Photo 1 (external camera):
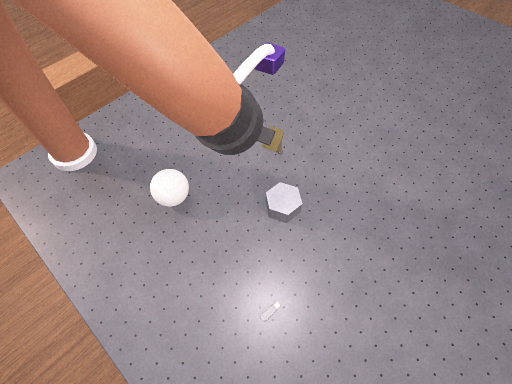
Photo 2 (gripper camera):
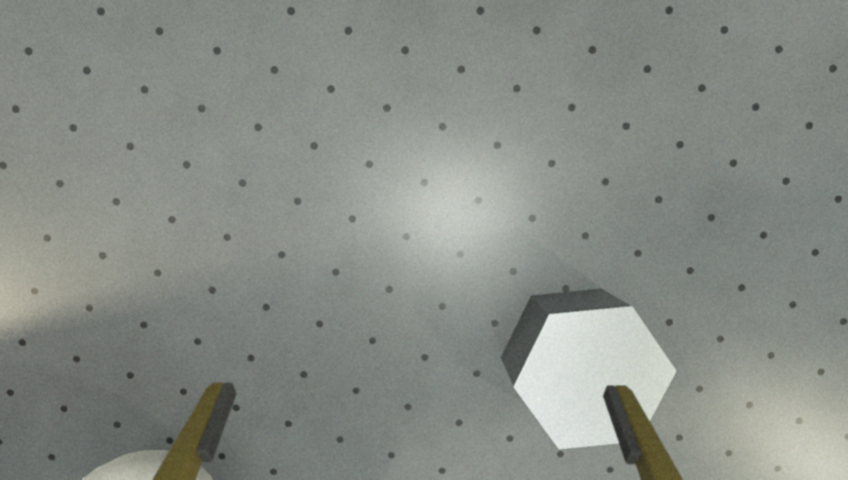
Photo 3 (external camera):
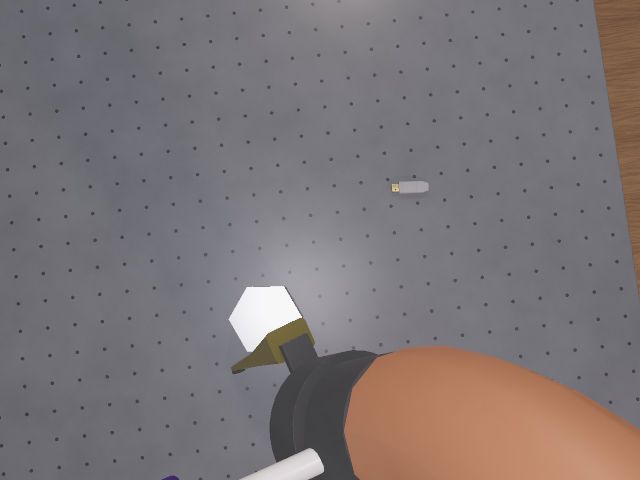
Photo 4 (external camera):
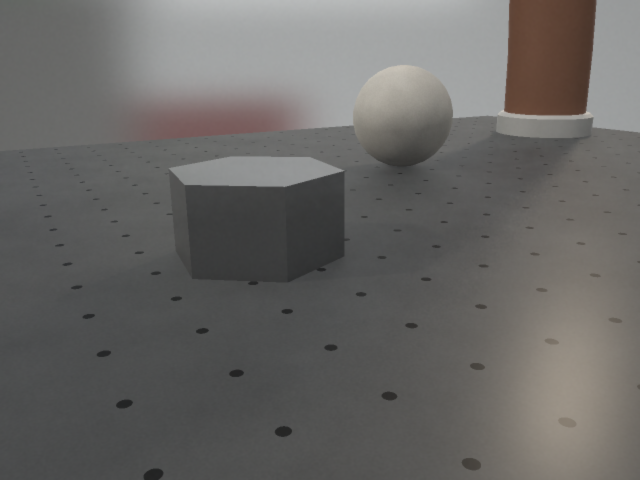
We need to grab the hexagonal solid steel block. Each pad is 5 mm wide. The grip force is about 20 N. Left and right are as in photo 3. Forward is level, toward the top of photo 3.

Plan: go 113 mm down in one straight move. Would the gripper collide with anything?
Yes
